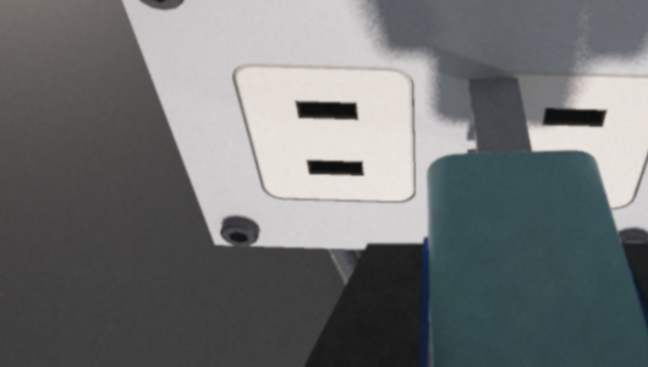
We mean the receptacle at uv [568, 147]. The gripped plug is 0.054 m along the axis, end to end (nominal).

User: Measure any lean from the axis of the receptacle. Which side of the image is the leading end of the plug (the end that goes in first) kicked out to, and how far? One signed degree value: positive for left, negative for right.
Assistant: 5°
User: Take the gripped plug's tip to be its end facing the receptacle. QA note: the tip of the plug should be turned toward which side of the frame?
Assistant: Right
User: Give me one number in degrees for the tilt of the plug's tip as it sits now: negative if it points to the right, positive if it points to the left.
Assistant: +5°
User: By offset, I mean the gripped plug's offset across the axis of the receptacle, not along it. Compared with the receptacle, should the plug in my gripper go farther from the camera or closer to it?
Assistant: It should go farther from the camera.
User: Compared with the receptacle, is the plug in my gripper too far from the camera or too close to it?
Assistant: It's too close to the camera.
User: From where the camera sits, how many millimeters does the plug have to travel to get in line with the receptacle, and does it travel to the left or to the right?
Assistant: 10.3 mm, to the right
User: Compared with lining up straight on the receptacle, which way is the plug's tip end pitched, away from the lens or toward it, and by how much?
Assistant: Away from the lens, 5°
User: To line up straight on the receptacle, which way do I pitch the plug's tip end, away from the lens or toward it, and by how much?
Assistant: Toward the lens, 5°
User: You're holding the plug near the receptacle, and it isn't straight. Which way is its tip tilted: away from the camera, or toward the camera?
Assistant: away
